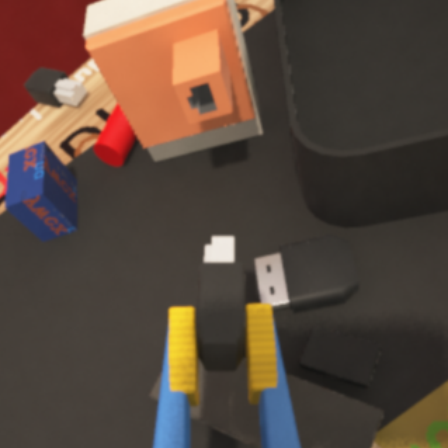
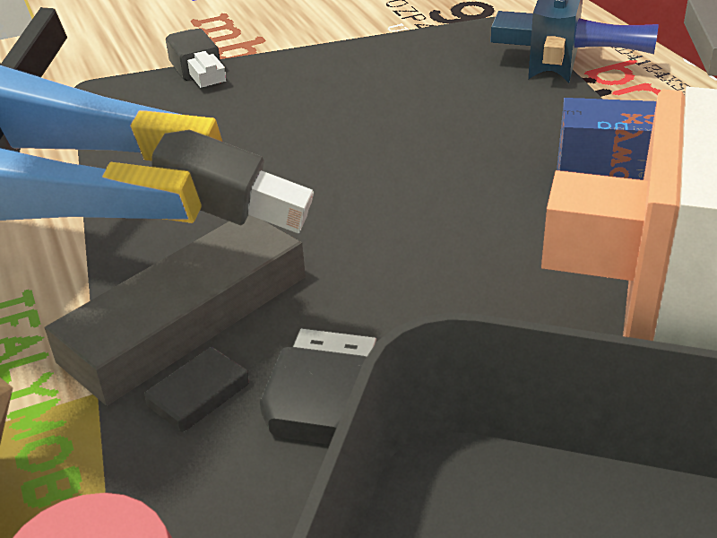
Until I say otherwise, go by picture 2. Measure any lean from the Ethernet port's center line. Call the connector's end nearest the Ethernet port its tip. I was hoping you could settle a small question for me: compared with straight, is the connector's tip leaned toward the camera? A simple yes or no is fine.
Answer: No
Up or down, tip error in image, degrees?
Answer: Down 13°
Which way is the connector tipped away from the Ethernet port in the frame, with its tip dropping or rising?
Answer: dropping
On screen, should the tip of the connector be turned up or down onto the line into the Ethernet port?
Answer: up
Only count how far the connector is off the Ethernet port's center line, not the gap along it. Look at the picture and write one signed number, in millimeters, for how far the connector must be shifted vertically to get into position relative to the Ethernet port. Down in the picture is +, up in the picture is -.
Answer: -6.1 mm
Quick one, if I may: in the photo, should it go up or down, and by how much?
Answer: Up, 6.1 mm
